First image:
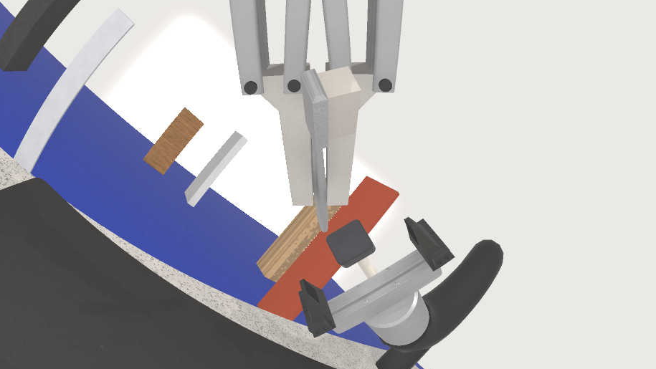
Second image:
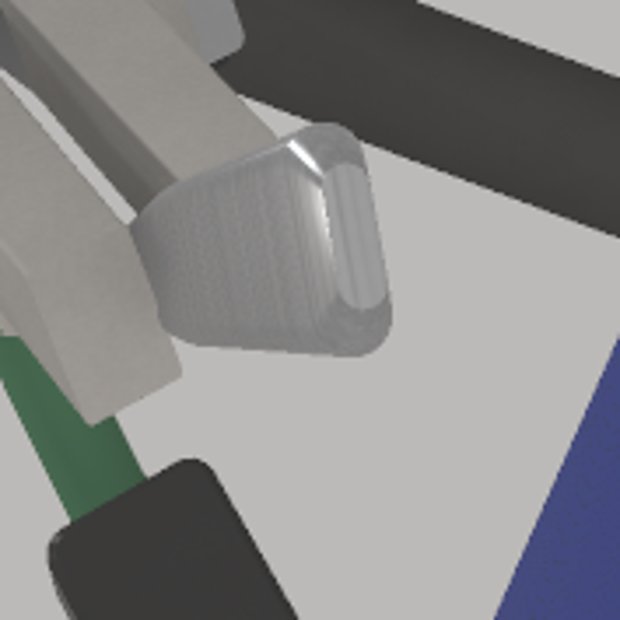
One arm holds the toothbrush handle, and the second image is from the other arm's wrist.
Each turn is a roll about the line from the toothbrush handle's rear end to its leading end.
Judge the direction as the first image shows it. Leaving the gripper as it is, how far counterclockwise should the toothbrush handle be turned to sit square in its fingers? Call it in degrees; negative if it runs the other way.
-17
